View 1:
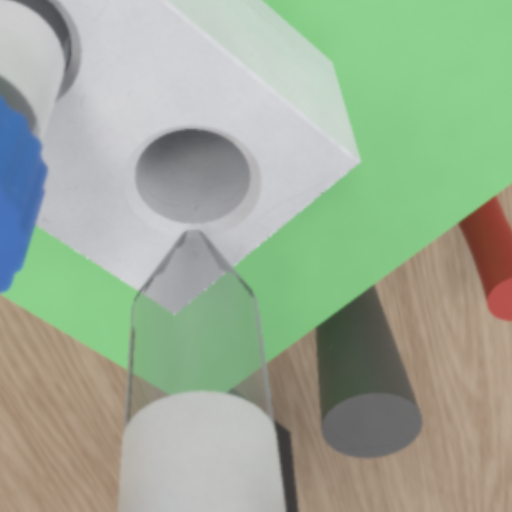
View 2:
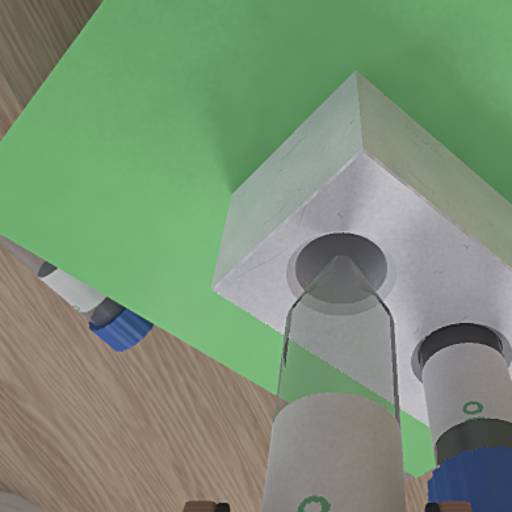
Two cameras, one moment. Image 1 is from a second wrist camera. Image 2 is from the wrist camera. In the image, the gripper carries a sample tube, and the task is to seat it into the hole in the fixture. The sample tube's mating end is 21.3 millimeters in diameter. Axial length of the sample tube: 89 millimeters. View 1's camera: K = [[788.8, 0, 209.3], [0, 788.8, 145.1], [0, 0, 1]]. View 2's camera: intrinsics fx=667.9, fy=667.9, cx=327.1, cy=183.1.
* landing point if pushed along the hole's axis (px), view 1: (193, 219)
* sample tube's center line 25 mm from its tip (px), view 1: (196, 341)
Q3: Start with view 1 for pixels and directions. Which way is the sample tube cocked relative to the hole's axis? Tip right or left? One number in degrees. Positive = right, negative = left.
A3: -2
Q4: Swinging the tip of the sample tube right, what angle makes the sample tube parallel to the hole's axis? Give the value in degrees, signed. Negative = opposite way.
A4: 2
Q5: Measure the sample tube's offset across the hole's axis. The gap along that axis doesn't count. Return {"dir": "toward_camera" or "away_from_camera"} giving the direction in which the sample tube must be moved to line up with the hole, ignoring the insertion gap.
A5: {"dir": "toward_camera"}
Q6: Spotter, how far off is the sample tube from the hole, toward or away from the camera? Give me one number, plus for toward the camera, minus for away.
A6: -8 mm
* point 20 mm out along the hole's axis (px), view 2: (343, 337)
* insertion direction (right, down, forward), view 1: [0.00, -0.54, 0.84]
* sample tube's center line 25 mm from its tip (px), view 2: (339, 349)
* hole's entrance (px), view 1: (192, 184)
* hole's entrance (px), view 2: (341, 275)
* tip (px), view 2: (341, 264)
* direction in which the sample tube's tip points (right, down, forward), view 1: [-0.04, -0.54, 0.84]
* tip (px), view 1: (192, 240)
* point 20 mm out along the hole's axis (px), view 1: (190, 254)
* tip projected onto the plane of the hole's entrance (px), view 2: (341, 247)
